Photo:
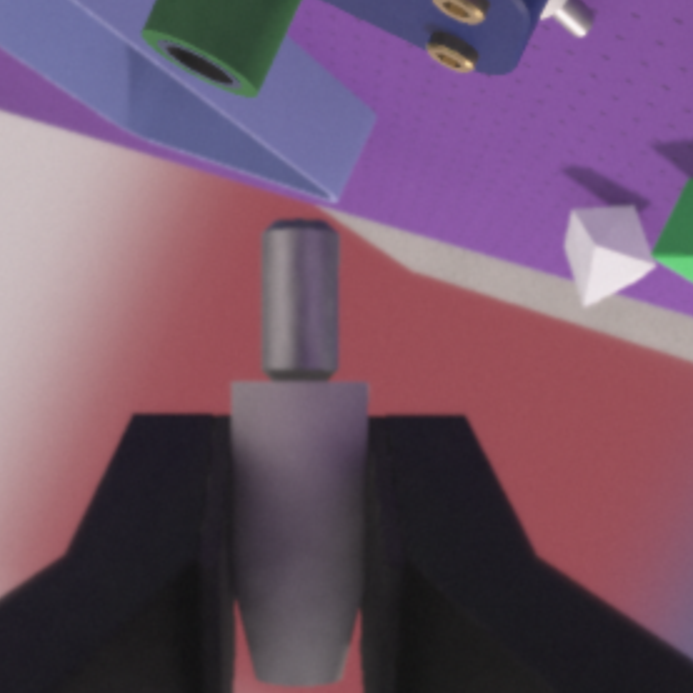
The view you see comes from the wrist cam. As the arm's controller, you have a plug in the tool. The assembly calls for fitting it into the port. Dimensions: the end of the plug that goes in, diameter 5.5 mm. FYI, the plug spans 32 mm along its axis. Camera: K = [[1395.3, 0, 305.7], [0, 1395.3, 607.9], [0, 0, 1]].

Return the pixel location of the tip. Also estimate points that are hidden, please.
(300, 221)

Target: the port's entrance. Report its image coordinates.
(199, 64)

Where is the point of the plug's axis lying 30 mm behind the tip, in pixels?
(298, 646)

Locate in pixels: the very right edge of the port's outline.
(232, 82)

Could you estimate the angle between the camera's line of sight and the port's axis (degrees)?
79°

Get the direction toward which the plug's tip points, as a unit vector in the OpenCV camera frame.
[0.00, -0.99, -0.15]

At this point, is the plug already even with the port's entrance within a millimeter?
no

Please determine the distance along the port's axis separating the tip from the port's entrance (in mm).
10.2 mm

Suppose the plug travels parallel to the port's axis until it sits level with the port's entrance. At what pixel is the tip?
(364, 84)

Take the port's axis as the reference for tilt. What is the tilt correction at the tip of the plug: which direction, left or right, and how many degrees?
Right, 25°

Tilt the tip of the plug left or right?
Right

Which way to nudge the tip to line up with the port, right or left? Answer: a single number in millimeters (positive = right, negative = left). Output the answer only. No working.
-11.6

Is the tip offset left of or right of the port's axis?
right

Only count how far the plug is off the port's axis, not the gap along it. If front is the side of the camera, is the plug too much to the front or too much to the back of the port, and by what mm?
Too much to the front, 20.3 mm.

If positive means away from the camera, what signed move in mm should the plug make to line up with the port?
+20.3 mm

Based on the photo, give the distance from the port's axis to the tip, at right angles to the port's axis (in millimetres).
23.3 mm
